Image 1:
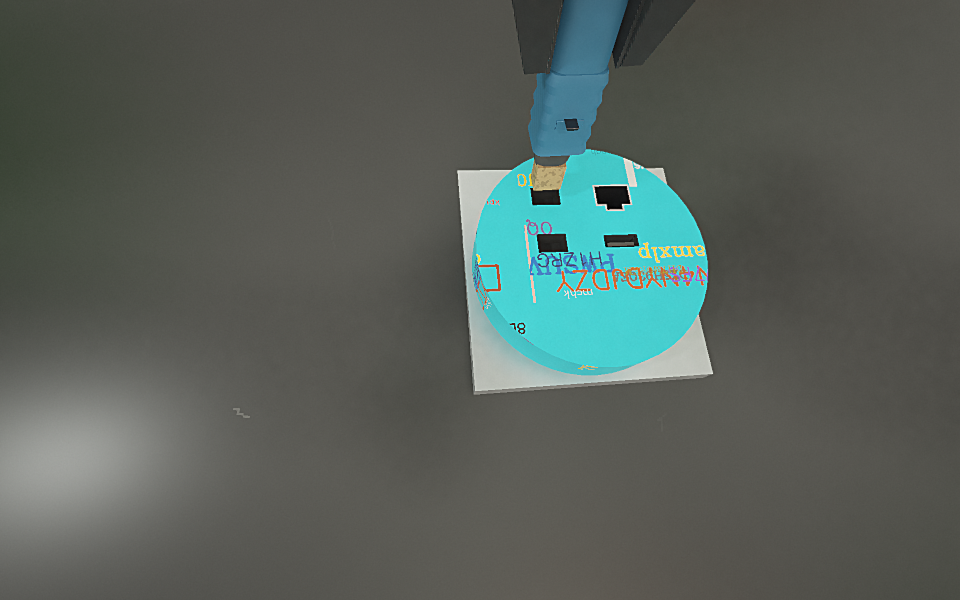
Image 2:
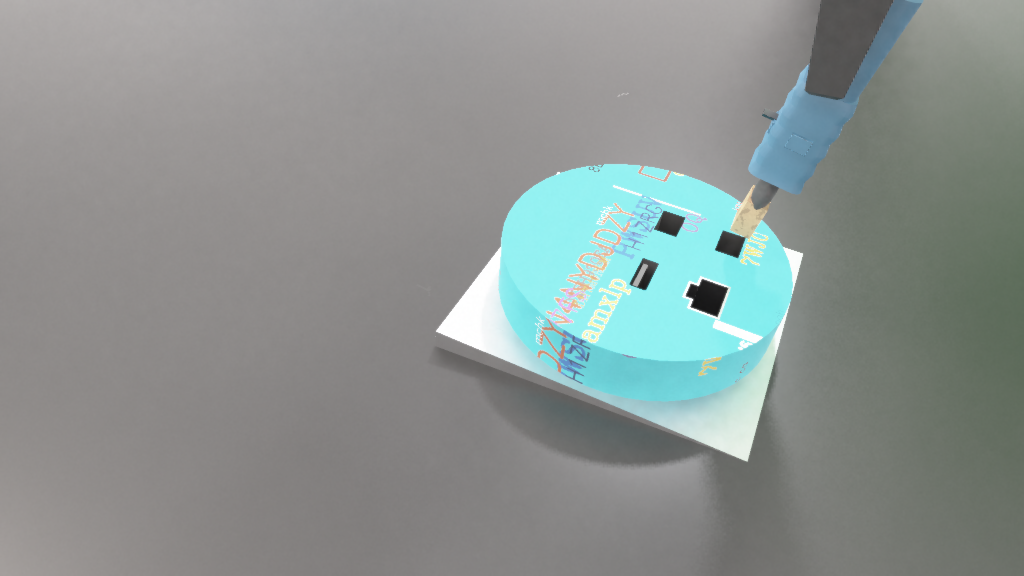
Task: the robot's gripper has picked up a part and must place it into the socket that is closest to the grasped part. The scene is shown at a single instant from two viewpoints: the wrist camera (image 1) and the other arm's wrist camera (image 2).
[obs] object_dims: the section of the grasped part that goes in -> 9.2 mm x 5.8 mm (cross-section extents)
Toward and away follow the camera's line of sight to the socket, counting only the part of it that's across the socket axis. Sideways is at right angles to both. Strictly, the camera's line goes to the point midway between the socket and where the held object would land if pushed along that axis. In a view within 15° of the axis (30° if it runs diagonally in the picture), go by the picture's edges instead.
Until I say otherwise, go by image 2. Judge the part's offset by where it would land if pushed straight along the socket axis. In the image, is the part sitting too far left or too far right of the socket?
Right
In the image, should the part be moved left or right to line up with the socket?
Left
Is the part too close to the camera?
No.
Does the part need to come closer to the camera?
Yes.
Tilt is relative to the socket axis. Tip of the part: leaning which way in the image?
Left
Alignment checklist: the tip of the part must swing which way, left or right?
right
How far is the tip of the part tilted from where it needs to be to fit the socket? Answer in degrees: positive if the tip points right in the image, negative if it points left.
-9°
